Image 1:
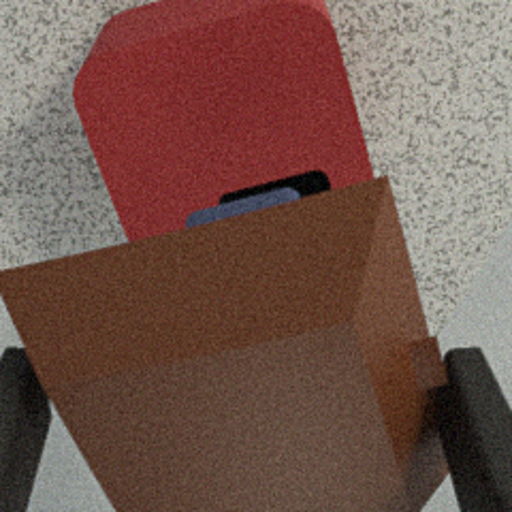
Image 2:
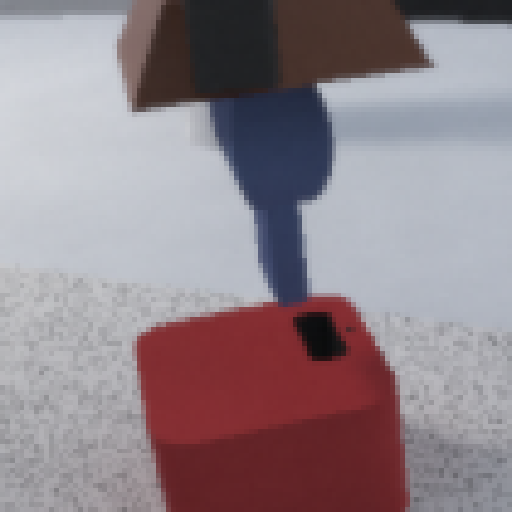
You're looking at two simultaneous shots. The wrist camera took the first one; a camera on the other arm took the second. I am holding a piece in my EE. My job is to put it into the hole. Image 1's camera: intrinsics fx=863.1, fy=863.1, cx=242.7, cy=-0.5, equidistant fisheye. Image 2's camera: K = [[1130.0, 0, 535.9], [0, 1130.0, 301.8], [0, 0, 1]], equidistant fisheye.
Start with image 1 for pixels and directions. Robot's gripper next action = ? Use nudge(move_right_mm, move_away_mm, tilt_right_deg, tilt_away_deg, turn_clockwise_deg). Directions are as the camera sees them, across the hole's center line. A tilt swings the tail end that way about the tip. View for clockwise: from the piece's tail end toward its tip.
nudge(6.6, 5.9, 1, 0, 1)
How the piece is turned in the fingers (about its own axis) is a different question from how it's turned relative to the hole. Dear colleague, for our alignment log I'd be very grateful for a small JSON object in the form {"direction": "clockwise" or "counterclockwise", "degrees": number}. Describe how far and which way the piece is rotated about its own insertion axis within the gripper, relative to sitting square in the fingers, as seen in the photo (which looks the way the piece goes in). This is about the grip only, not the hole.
{"direction": "counterclockwise", "degrees": 17}
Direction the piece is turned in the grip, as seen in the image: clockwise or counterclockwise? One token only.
counterclockwise
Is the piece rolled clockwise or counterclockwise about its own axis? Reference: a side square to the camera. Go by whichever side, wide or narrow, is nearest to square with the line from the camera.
Counterclockwise
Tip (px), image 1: [244, 214]
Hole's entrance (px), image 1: [275, 199]
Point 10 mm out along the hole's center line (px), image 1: [277, 221]
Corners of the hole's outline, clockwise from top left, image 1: [214, 195], [325, 166], [335, 201], [226, 229]
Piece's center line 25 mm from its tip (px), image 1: [243, 283]
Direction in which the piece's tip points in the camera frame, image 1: [0.01, -0.27, 0.96]
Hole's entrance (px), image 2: [320, 335]
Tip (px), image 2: [284, 283]
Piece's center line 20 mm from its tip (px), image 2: [274, 199]
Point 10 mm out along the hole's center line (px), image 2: [315, 296]
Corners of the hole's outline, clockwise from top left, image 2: [290, 316], [327, 308], [352, 355], [312, 363]
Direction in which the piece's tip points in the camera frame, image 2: [0.01, 0.89, 0.45]
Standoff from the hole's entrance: 16.9 mm
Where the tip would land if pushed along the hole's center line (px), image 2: [293, 350]
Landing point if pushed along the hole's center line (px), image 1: [244, 176]
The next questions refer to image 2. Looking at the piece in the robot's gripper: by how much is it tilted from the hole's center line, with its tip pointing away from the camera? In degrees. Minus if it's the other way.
+1
